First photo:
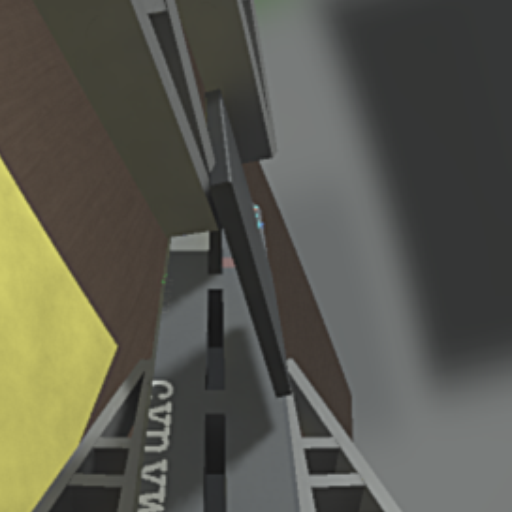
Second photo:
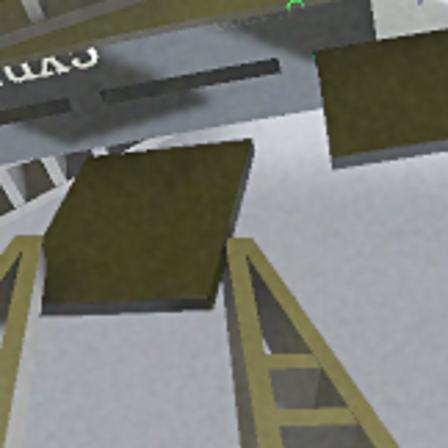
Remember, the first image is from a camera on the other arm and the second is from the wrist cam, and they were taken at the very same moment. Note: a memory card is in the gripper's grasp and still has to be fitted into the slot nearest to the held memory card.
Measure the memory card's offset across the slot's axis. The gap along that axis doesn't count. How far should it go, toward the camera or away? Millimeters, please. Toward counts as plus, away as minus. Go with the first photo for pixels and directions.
-4.4 mm

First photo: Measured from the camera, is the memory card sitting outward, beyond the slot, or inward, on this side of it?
Inward

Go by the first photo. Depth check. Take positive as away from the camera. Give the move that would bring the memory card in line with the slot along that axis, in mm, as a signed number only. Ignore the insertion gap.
+4.4

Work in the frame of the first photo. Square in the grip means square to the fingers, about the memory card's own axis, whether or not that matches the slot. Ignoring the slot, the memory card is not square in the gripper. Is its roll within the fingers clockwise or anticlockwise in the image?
Anticlockwise

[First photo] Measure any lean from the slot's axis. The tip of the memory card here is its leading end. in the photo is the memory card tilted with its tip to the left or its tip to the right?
right

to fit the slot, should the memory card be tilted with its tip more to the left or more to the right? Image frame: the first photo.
left

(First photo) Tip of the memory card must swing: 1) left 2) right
1

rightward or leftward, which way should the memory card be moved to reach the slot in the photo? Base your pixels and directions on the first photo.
leftward

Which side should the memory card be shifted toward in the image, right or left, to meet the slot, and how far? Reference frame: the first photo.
Left, 8.6 mm

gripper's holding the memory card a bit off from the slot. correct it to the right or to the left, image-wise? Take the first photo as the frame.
to the left

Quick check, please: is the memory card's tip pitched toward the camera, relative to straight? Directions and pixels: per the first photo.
No

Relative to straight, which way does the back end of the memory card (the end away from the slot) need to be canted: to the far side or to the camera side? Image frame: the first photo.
Far side

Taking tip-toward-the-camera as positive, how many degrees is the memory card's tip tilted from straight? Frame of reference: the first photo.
-8 degrees
